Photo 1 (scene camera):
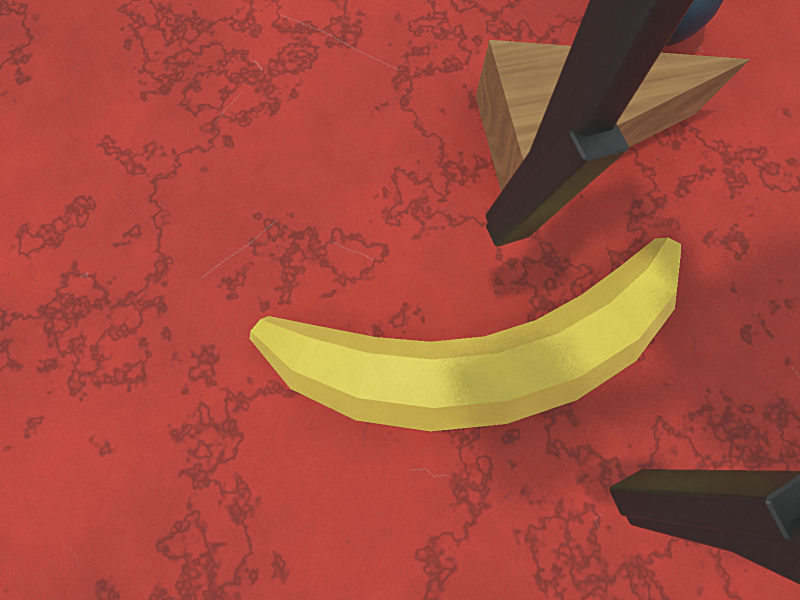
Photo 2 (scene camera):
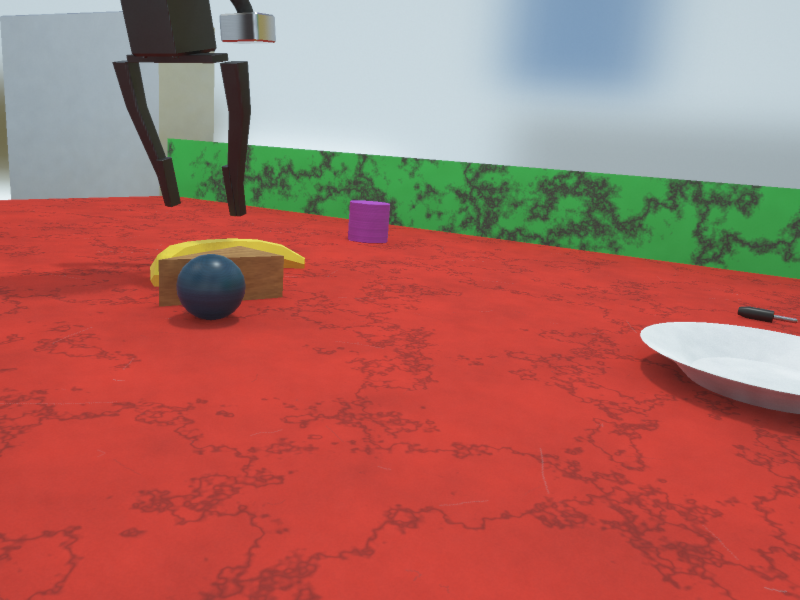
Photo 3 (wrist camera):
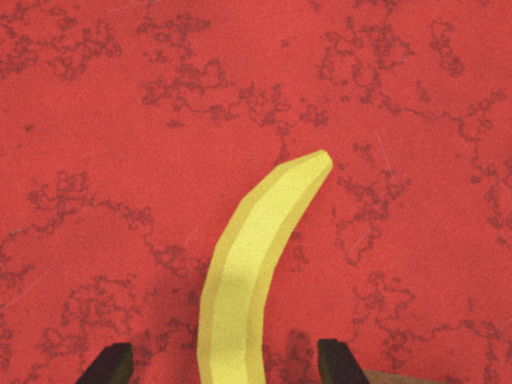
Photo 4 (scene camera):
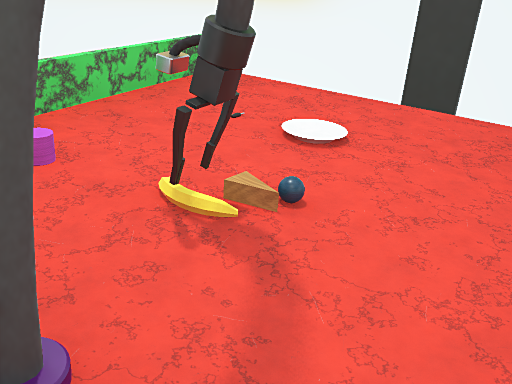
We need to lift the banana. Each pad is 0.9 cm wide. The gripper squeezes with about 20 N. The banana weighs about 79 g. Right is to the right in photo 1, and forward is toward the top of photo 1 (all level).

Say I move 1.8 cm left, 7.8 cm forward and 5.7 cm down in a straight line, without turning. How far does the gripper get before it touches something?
About 4.9 cm
